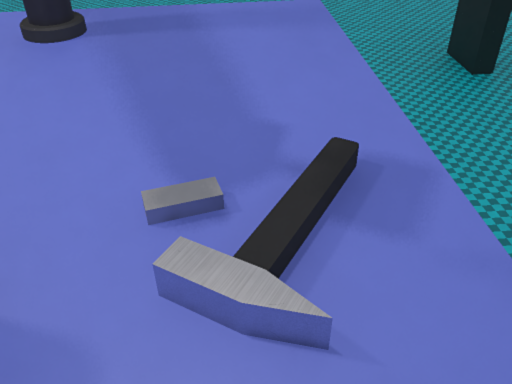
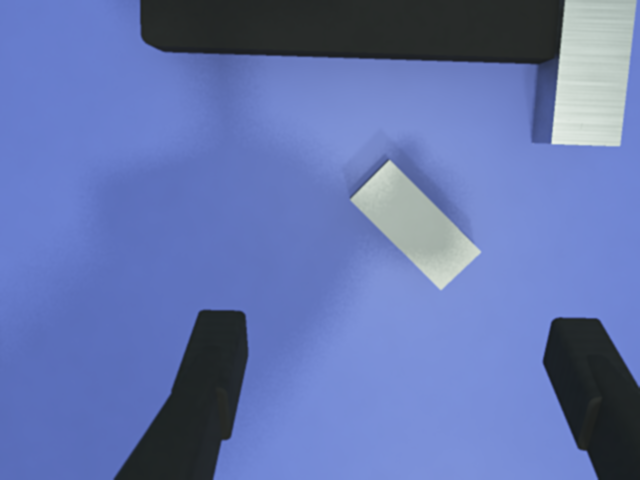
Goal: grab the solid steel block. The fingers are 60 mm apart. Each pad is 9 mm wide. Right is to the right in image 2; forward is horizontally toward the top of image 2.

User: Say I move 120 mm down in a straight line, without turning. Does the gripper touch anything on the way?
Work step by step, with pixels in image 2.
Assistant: Path of the gripper's tip: (395, 337) to (370, 240)
Height above the table: 173 mm to 52 mm
Nothing is in the way.
Answer: No.
